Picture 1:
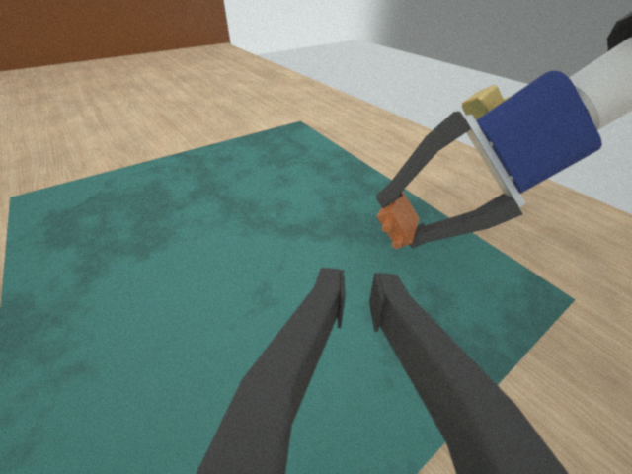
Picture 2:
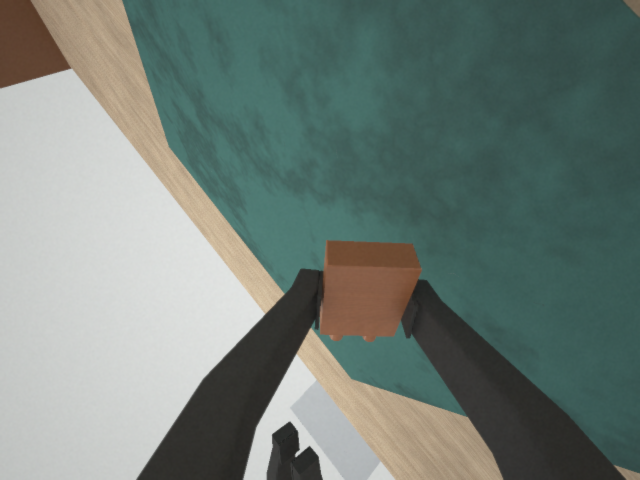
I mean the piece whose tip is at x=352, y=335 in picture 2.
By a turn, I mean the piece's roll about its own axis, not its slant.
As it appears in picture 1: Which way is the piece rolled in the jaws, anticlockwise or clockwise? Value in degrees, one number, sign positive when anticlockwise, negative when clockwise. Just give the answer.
-4.3
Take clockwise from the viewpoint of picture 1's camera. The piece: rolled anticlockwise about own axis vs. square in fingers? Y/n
no
